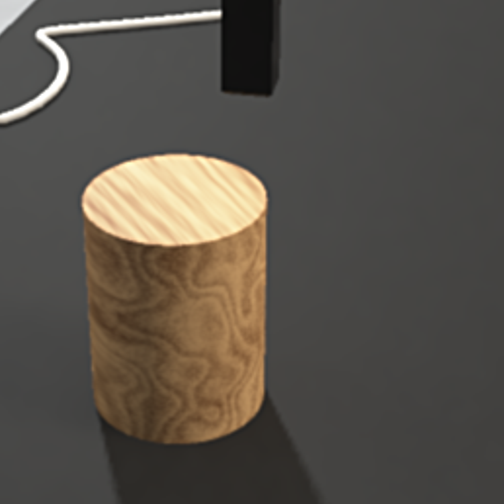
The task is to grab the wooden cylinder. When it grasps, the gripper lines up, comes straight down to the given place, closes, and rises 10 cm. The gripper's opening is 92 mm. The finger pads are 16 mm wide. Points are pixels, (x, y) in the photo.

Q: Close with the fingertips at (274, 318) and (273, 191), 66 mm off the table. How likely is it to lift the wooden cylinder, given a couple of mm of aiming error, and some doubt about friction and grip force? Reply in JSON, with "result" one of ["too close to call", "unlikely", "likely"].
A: {"result": "unlikely"}
